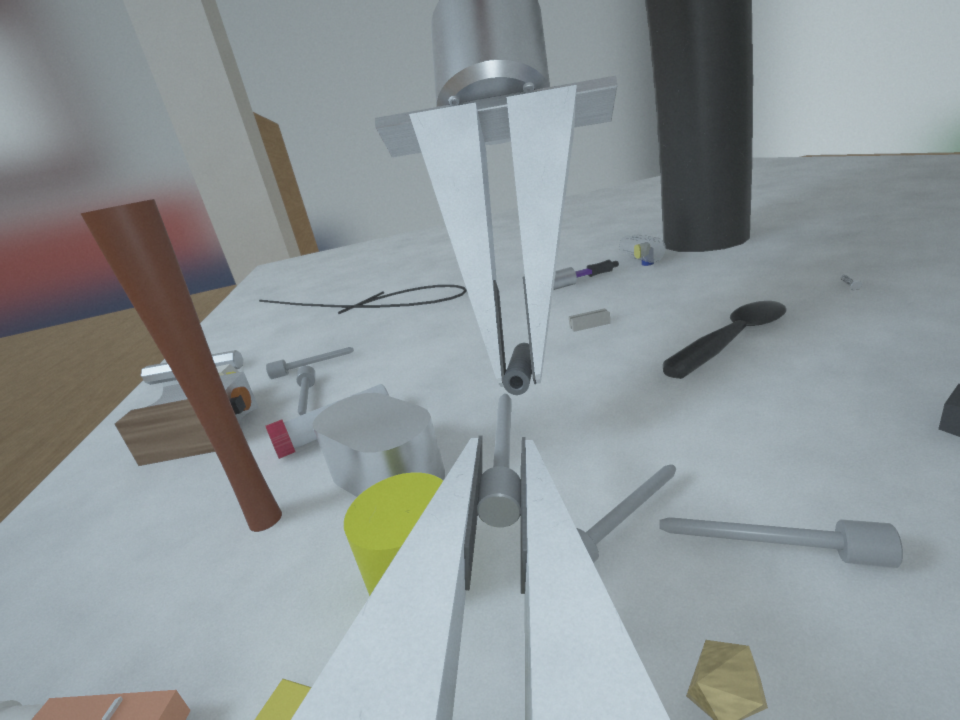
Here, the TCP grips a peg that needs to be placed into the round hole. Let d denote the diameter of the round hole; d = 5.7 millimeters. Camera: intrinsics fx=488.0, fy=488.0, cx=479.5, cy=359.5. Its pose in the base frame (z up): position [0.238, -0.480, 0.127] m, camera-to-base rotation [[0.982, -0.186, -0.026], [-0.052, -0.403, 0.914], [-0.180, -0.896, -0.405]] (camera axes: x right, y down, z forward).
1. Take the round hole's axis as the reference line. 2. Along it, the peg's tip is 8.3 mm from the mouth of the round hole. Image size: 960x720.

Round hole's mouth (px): (516, 383)
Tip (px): (505, 396)
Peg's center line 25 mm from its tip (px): (503, 432)
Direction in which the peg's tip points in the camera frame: [0.07, -0.43, 0.90]
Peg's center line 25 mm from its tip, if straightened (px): (495, 426)
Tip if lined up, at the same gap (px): (513, 391)
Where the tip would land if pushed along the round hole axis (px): (507, 388)

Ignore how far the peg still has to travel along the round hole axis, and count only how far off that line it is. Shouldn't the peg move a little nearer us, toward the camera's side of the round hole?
Yes

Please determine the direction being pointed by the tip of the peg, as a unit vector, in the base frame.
[0.13, 0.99, 0.01]

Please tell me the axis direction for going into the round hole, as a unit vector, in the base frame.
[0.21, 0.97, -0.10]

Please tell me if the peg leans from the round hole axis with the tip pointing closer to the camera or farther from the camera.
Closer

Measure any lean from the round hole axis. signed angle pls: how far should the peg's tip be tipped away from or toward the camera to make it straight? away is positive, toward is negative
+3.8°

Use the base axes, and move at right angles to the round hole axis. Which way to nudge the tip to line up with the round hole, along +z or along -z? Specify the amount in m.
0.0021 m +z

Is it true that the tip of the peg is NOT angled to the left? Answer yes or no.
no

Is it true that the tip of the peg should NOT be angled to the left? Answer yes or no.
yes
